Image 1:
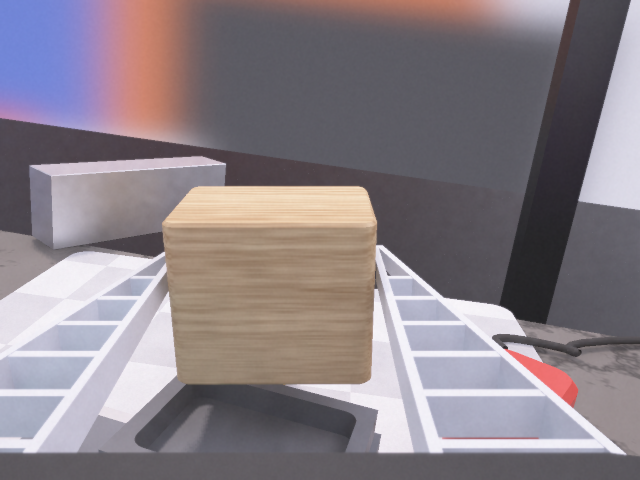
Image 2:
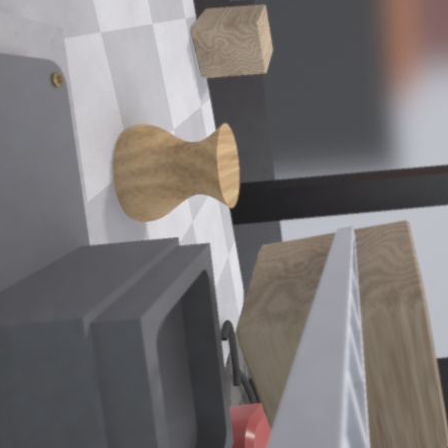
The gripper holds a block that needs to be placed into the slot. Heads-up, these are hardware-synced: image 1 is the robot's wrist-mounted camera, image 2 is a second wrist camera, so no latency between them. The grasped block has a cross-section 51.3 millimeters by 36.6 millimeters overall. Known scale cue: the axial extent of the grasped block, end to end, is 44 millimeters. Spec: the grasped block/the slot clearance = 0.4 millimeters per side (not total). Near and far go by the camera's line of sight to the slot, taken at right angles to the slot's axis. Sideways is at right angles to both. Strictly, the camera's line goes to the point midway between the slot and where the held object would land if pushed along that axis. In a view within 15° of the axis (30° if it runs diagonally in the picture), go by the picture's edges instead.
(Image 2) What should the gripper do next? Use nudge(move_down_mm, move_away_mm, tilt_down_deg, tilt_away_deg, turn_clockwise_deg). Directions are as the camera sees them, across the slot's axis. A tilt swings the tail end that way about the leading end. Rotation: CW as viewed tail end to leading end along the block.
nudge(7.7, -13.8, 3, 6, 16)
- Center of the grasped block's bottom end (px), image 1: (278, 349)
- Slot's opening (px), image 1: (252, 427)
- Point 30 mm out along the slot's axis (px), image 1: (261, 329)
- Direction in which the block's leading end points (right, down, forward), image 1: [0.00, 0.94, 0.34]
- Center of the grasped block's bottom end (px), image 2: (273, 353)
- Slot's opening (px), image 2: (197, 393)
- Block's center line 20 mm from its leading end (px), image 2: (343, 341)
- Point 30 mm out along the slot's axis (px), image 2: (319, 380)
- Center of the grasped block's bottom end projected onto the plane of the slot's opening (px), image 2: (215, 359)
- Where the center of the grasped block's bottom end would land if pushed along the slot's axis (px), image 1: (273, 397)
